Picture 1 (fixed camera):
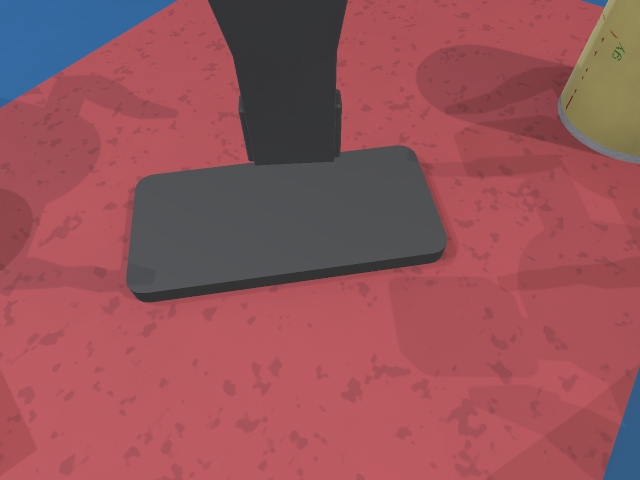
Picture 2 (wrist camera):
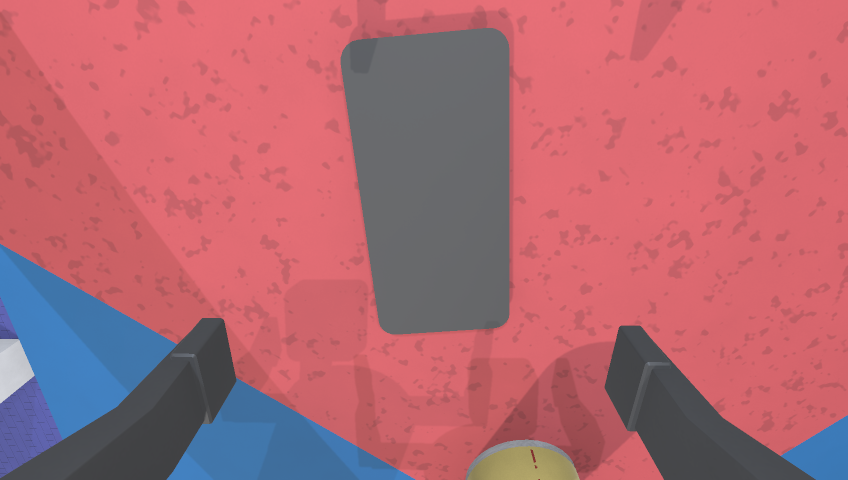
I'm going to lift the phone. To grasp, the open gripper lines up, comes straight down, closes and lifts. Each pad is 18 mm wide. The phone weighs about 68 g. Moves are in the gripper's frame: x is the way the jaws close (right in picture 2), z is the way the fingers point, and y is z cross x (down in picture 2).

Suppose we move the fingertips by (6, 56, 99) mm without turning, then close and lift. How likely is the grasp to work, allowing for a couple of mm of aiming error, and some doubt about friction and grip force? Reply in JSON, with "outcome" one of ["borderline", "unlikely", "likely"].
{"outcome": "borderline"}

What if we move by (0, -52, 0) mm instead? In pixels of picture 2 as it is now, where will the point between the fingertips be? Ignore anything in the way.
(424, 159)

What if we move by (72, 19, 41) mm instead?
(612, 327)

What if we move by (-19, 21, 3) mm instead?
(353, 404)
